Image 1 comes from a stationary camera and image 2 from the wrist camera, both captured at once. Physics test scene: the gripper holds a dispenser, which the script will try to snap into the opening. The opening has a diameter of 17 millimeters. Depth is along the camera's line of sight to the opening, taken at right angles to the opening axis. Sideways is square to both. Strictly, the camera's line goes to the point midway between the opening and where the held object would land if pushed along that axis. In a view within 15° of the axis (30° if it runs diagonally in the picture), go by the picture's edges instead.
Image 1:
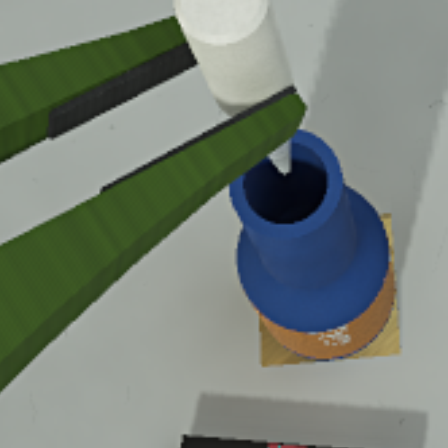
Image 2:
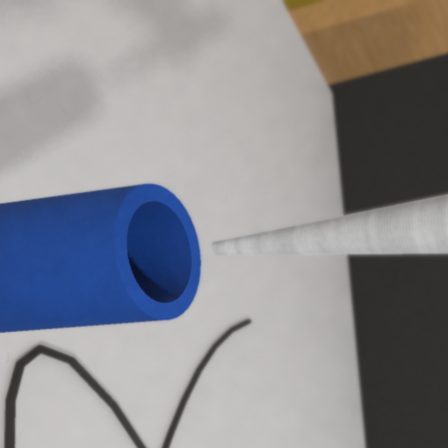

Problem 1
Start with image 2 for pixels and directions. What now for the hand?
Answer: It's lined up and straight, so slide it straight in.
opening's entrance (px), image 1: (285, 182)
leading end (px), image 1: (284, 167)
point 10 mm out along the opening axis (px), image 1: (280, 170)
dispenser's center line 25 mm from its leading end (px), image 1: (271, 133)
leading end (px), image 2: (214, 248)
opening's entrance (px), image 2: (161, 252)
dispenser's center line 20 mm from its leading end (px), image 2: (325, 237)
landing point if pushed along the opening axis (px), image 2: (164, 253)
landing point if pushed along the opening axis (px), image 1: (289, 180)
